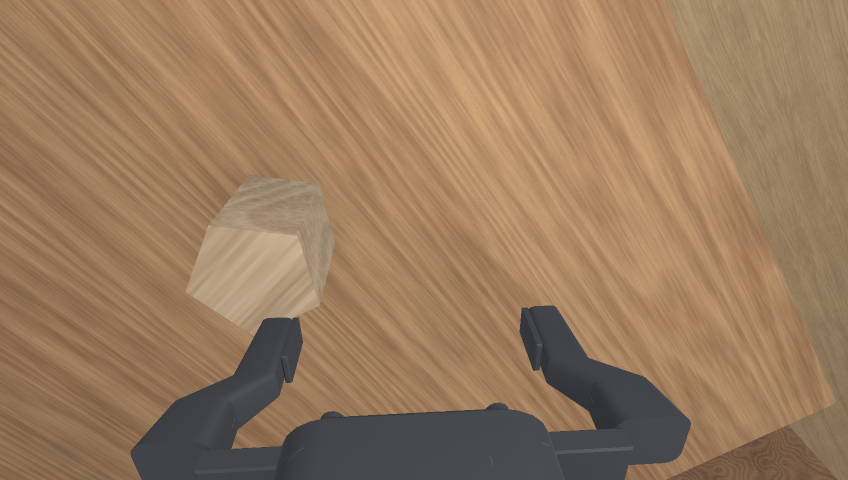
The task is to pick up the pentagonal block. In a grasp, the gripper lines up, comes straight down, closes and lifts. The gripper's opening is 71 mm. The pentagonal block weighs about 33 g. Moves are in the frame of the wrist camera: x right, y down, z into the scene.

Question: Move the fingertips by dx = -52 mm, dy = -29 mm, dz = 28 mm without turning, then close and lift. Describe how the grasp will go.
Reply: It's held firmly, and lifts cleanly.

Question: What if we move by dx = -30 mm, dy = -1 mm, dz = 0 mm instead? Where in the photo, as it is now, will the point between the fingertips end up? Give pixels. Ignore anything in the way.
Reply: (320, 322)

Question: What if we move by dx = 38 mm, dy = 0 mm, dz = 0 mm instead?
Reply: (530, 324)
